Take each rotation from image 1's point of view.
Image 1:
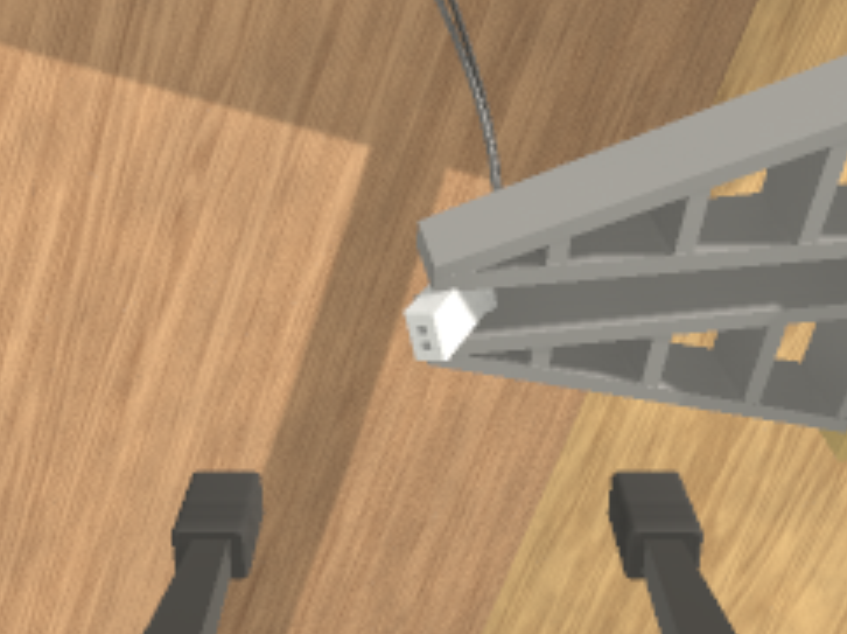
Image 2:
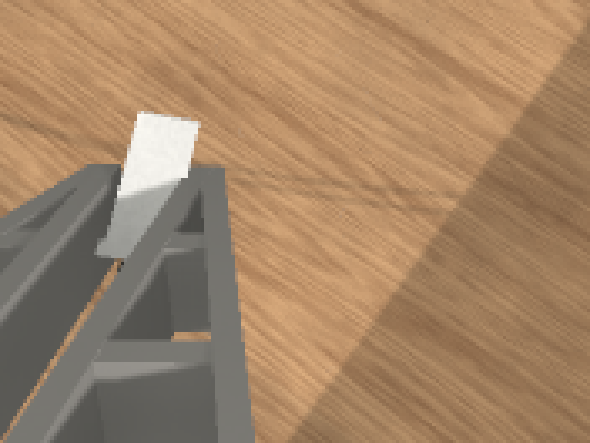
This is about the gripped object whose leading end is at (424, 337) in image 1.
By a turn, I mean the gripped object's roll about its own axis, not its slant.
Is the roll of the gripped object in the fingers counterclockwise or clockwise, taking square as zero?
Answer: counterclockwise
